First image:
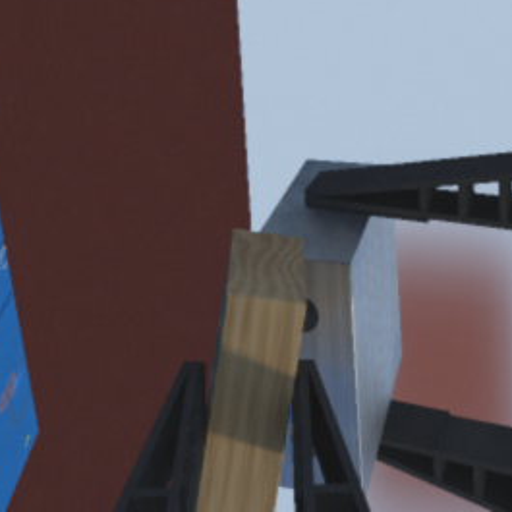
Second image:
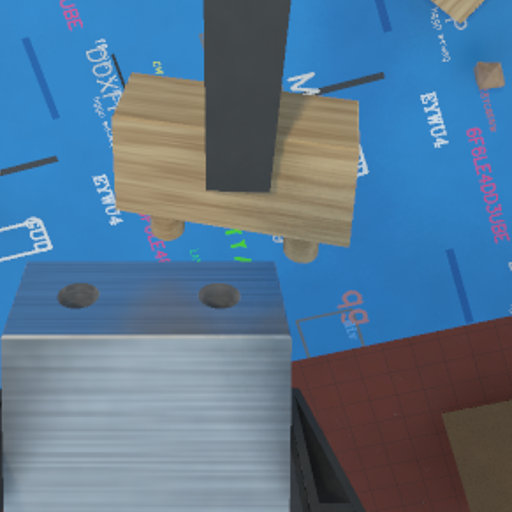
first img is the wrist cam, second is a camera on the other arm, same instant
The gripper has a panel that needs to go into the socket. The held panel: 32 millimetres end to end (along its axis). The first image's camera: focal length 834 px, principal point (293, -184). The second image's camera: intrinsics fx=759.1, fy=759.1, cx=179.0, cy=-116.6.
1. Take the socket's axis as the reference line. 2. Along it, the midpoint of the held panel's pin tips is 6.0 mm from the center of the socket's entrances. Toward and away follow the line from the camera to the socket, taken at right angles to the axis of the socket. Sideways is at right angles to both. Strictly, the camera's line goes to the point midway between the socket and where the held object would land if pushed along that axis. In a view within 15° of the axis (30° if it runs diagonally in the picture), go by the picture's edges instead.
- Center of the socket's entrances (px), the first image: (304, 376)
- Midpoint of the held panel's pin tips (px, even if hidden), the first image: (252, 311)
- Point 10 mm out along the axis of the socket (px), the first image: (290, 409)
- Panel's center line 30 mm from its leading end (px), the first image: (247, 417)
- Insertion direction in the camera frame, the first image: [0.29, -0.02, 0.96]
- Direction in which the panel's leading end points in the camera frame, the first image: [-0.02, -0.01, 1.00]
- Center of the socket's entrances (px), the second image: (148, 295)
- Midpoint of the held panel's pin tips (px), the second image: (232, 240)
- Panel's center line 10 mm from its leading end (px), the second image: (234, 201)
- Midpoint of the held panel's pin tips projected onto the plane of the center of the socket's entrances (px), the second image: (232, 269)
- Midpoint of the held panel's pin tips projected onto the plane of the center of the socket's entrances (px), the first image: (262, 295)

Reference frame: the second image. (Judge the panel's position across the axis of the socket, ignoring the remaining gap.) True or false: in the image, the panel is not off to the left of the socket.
True

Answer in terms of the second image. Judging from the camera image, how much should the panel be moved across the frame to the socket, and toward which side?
16.1 mm toward the left

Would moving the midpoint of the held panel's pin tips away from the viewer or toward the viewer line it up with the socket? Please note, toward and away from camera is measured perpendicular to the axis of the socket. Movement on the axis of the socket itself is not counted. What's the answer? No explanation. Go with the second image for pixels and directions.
Toward

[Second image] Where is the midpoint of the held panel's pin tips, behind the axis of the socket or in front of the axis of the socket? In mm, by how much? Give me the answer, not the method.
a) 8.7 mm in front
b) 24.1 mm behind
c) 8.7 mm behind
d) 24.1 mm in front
c

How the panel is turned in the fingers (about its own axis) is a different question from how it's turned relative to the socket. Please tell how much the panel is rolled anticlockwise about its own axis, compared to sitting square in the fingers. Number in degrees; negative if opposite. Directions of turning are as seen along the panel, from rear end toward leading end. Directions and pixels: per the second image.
-9

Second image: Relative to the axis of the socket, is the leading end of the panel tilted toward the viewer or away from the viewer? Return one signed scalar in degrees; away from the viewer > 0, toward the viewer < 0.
18

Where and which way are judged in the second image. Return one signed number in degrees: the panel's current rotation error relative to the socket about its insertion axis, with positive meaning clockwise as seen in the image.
12
